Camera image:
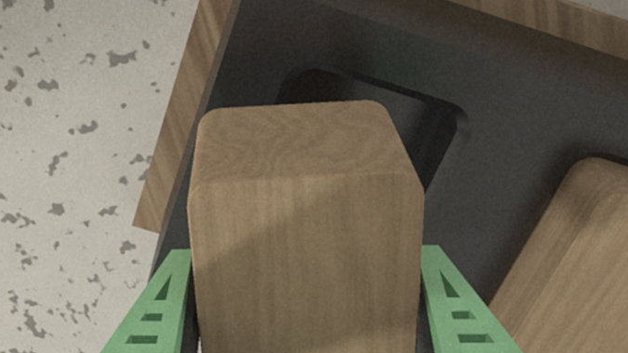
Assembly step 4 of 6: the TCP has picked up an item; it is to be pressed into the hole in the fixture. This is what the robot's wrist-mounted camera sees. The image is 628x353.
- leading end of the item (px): (296, 230)
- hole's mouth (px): (336, 202)
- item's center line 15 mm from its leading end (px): (302, 279)
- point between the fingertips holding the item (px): (302, 264)
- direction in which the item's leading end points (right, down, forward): [0.03, -0.44, 0.90]
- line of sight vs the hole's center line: 30 degrees
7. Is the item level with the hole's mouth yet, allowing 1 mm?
no
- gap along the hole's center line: 15.1 mm
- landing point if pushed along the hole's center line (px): (294, 187)
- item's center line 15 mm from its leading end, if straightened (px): (298, 282)
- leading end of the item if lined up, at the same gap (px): (342, 246)
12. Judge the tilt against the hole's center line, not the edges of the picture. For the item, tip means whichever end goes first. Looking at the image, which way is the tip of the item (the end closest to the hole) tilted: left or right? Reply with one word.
left
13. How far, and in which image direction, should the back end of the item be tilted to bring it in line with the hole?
2° to the left
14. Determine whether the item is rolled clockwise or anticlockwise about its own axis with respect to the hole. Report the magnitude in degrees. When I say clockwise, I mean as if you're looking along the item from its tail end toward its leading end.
anticlockwise, 21 degrees
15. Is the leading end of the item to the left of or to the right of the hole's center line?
left
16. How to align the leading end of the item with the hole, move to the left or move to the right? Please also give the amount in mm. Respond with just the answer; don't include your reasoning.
right, 7.4 mm
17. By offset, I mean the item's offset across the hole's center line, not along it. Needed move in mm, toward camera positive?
-3.9 mm
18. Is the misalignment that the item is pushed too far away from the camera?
No
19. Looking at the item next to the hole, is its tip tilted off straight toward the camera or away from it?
Its tip is tilted off away from the camera.
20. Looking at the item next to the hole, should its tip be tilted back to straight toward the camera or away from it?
Its tip should be tilted back toward the camera.
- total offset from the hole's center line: 8.4 mm
